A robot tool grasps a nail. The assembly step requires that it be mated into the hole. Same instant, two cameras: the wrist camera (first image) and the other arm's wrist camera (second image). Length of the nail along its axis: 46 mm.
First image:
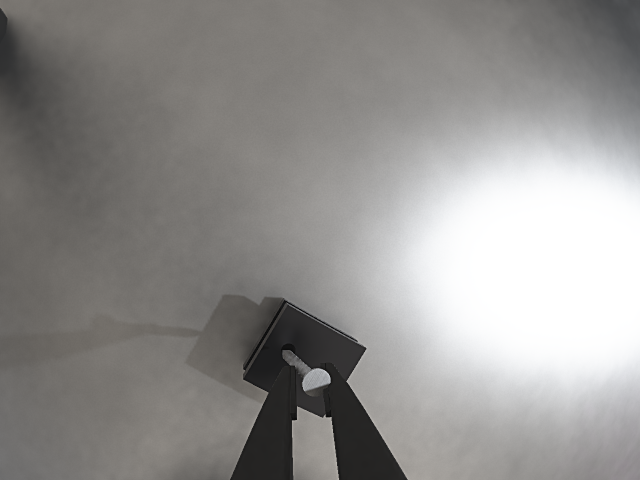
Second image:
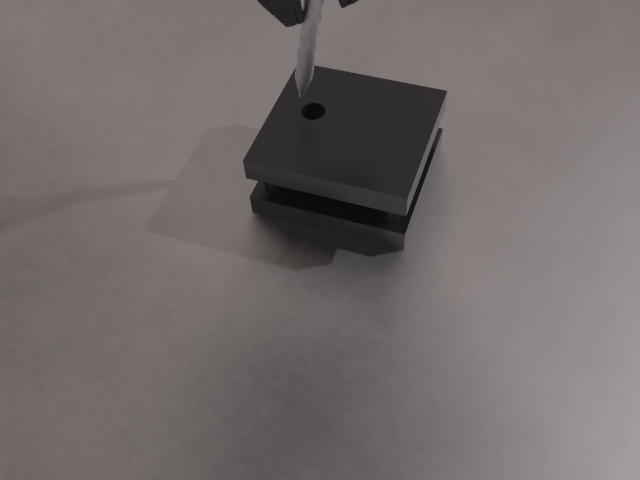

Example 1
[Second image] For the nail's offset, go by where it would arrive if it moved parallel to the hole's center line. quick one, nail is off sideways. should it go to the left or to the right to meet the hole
to the right
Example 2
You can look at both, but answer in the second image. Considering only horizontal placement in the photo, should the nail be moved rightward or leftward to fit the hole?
It should be moved rightward.
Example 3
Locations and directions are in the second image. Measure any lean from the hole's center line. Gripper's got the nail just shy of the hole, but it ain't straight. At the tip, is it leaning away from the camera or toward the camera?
Toward
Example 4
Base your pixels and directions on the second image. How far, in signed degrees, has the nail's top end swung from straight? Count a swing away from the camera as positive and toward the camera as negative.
+2°
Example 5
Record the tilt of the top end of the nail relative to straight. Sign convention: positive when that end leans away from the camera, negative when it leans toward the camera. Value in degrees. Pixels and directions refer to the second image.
2°
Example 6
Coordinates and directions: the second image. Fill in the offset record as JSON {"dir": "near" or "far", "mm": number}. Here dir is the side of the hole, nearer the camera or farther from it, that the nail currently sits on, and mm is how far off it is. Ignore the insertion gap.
{"dir": "far", "mm": 0.9}
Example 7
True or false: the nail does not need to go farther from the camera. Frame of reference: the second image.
True
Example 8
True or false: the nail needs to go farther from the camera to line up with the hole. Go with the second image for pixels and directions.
False
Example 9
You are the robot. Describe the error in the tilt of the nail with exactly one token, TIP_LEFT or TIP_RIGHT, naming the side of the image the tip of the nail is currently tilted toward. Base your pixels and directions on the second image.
TIP_LEFT
